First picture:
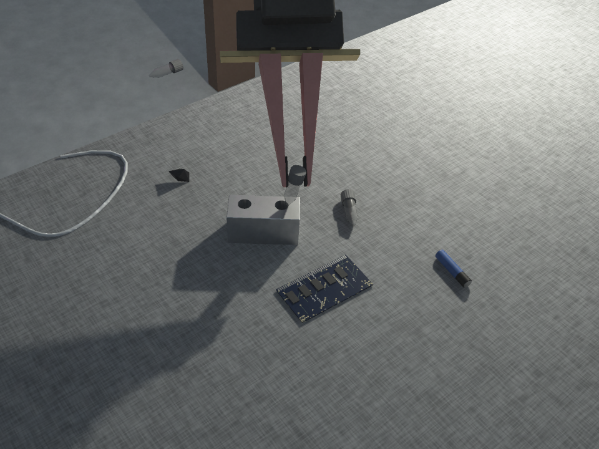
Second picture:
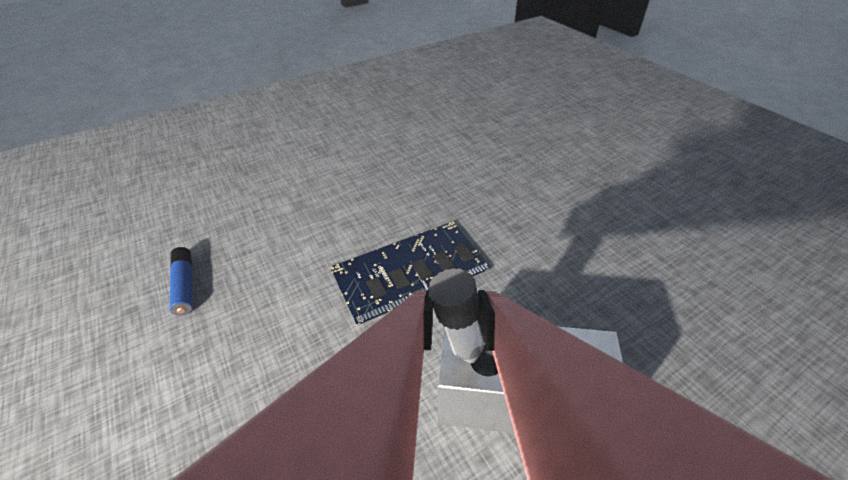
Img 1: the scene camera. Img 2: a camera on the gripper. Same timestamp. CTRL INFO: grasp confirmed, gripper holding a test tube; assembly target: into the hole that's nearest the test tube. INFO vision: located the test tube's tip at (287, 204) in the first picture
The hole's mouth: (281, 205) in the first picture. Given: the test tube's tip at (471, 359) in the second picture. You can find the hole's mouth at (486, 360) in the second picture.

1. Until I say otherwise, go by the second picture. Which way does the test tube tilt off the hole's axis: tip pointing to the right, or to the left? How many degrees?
11 degrees right
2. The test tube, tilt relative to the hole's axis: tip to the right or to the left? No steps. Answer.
right
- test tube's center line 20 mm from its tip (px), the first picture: (292, 190)
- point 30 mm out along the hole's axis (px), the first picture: (282, 182)
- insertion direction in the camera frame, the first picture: [-0.05, 0.70, 0.72]
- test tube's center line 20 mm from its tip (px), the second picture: (464, 331)
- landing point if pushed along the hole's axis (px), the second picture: (471, 360)
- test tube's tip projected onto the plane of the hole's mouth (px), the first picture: (287, 204)
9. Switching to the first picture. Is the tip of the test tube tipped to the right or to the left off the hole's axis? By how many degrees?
11 degrees left
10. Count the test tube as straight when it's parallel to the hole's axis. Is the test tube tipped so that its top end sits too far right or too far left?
right
